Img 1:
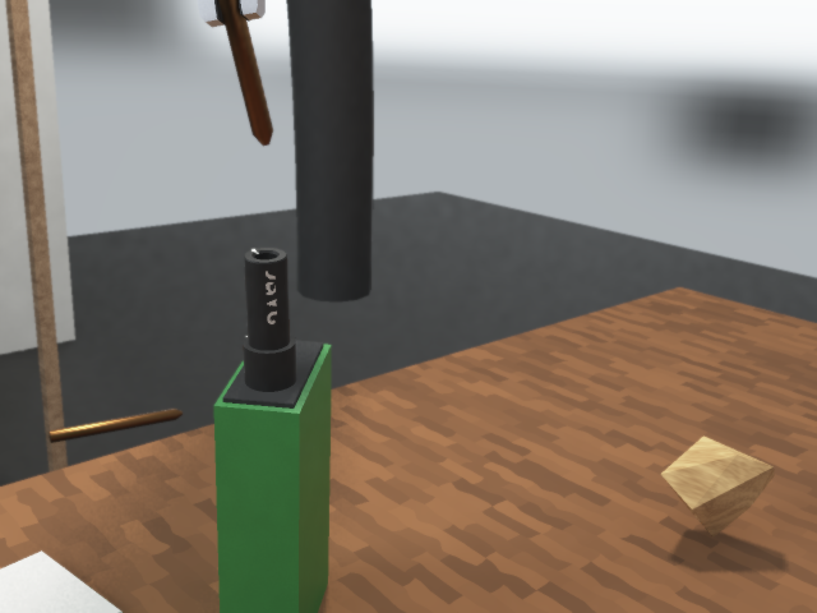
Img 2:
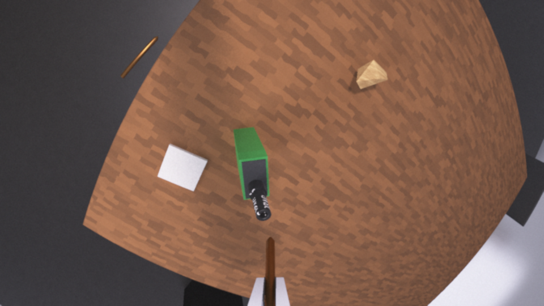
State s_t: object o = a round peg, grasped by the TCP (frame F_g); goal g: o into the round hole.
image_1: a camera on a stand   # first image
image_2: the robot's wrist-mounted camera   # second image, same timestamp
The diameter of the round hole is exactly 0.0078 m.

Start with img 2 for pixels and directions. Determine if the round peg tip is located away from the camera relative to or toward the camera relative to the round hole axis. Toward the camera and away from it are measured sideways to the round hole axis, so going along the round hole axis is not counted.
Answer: Toward
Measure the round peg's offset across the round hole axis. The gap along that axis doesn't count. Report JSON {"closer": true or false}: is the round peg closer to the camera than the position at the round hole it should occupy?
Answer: {"closer": true}
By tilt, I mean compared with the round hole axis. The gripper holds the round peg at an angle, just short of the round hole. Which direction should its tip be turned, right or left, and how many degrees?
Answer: Left, 12 degrees
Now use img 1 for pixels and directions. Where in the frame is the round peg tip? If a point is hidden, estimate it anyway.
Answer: (266, 144)
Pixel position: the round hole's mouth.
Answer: (265, 254)
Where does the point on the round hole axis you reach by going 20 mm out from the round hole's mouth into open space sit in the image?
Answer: (263, 198)
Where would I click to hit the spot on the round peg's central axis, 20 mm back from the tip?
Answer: (251, 84)
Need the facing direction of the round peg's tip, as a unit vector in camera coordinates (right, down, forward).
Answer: [0.18, 0.90, 0.39]
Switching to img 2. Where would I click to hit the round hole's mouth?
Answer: (263, 215)
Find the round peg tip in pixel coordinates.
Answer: (270, 237)
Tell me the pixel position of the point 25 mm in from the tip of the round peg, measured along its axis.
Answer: (270, 262)
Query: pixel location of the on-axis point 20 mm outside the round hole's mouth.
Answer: (267, 230)
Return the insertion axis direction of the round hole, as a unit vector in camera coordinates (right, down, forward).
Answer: [-0.20, -0.46, 0.86]
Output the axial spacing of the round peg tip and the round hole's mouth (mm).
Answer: 35.8
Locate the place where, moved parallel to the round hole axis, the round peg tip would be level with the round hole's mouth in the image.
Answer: (262, 209)
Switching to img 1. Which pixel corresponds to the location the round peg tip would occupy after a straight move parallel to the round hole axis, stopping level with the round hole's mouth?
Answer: (270, 246)
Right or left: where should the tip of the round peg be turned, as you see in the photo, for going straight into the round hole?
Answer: left
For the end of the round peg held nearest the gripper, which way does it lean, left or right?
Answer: left
